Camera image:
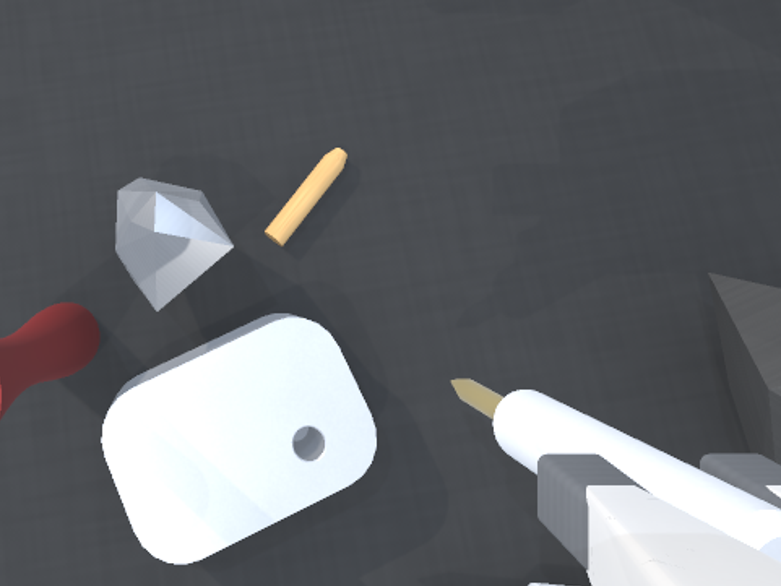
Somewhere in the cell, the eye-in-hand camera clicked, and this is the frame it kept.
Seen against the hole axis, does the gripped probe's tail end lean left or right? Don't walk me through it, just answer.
right
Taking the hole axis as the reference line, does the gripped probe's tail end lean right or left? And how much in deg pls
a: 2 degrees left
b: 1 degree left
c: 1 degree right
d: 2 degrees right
d
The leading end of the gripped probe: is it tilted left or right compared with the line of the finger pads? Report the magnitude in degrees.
2 degrees left
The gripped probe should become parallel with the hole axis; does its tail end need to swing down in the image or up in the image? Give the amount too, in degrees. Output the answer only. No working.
7 degrees up
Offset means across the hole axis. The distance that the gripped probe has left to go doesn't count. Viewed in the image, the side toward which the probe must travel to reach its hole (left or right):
Left
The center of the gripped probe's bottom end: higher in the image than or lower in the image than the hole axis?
higher
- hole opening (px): (309, 444)
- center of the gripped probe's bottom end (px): (452, 381)
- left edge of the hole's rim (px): (293, 444)
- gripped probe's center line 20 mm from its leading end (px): (495, 406)
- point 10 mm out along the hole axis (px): (317, 454)
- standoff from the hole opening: 6.2 mm
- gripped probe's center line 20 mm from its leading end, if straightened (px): (490, 395)
